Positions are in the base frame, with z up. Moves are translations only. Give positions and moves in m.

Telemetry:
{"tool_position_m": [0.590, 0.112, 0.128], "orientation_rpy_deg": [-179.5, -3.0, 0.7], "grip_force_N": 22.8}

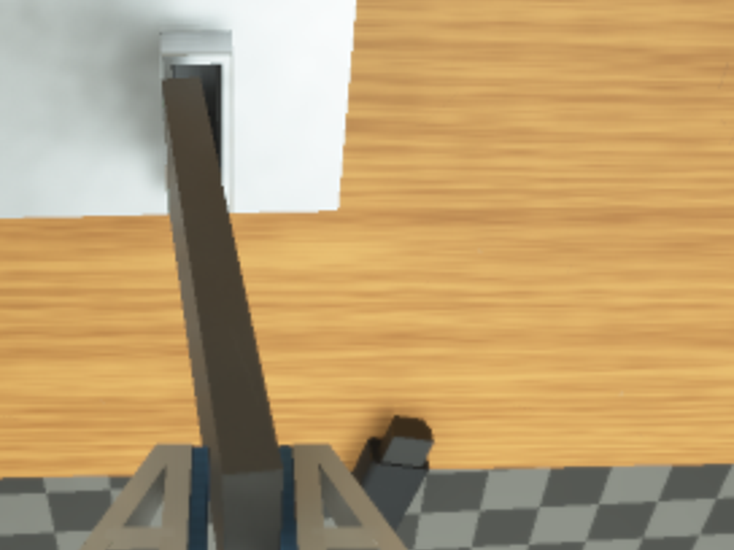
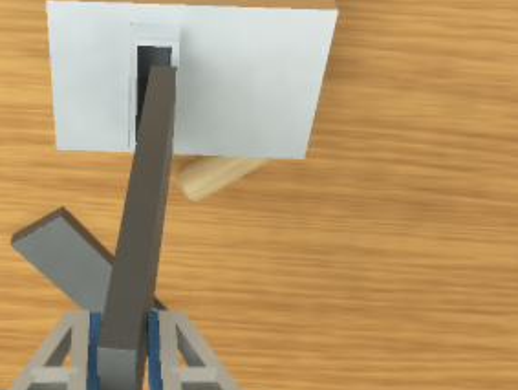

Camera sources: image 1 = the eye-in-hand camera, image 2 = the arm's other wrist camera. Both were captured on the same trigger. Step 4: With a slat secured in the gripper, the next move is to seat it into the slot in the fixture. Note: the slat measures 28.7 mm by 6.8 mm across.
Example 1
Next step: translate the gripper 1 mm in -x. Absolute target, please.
[0.589, 0.112, 0.128]
